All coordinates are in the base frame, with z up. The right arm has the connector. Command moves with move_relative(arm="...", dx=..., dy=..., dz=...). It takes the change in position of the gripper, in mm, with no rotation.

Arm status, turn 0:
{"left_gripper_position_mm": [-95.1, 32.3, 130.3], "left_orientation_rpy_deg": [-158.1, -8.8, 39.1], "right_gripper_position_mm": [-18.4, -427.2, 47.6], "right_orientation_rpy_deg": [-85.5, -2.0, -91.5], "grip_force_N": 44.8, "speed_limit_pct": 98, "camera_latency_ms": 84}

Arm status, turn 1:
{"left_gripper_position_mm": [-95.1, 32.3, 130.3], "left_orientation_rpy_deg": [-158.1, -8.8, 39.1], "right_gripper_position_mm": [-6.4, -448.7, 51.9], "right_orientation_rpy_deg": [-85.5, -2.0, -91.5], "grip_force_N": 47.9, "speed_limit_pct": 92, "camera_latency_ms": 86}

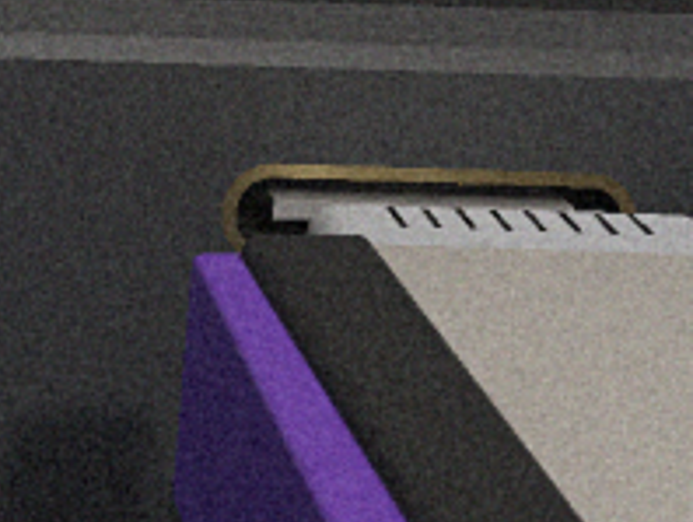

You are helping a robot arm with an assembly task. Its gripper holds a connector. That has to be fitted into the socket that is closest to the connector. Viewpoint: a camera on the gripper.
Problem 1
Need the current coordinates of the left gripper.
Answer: [-95.1, 32.3, 130.3]
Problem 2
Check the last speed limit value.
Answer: 92%
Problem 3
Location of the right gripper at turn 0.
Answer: [-18.4, -427.2, 47.6]
